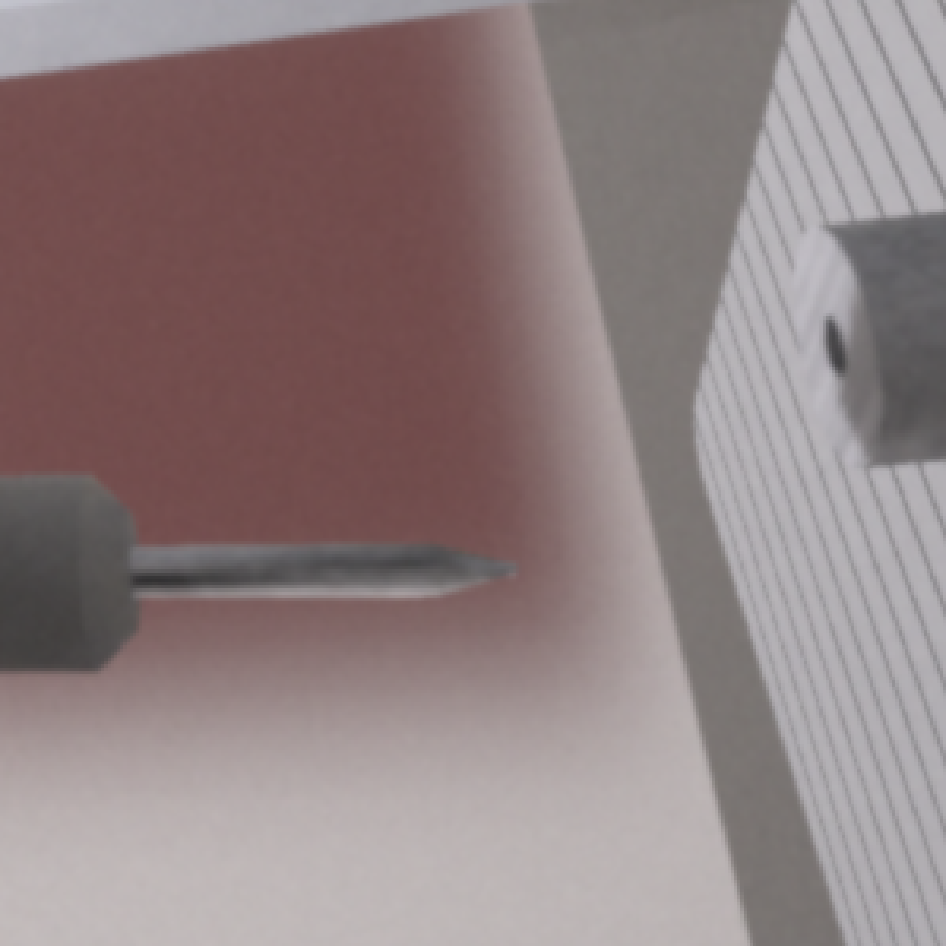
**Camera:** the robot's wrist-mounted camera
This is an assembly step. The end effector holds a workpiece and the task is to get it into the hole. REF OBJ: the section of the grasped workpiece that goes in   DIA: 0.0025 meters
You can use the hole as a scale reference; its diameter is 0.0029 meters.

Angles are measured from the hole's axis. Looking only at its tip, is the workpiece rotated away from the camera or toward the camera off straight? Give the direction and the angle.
Toward the camera, 5°

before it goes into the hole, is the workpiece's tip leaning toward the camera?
yes

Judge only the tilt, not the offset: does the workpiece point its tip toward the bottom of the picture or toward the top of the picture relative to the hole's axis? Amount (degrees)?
Down, 4°

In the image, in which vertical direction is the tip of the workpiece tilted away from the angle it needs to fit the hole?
Down

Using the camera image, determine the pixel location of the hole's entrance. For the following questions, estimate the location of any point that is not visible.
(834, 346)

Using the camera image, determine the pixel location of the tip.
(516, 568)

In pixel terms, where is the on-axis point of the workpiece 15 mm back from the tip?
(199, 571)

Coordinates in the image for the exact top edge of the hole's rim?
(828, 315)

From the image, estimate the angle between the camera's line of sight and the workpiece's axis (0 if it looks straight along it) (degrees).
87°

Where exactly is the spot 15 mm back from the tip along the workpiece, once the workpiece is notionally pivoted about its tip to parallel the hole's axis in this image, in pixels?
(200, 595)

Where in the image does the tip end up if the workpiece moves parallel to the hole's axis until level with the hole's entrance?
(863, 539)
